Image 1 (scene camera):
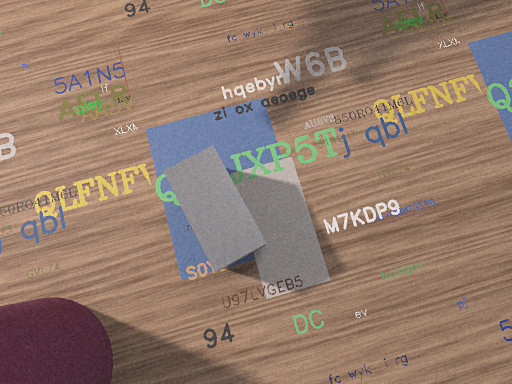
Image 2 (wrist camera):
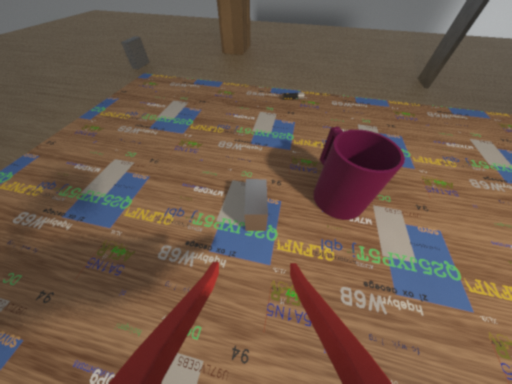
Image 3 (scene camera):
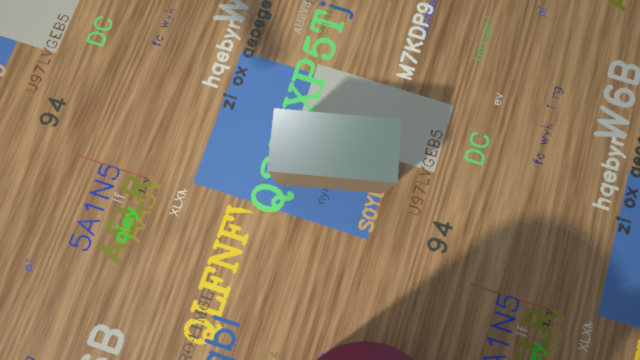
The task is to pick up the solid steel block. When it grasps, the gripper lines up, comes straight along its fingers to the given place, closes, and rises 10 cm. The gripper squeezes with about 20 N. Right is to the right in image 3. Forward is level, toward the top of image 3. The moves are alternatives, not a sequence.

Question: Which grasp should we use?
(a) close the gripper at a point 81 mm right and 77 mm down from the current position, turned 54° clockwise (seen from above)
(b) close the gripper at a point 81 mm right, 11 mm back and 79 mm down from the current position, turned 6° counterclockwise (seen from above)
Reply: (b)
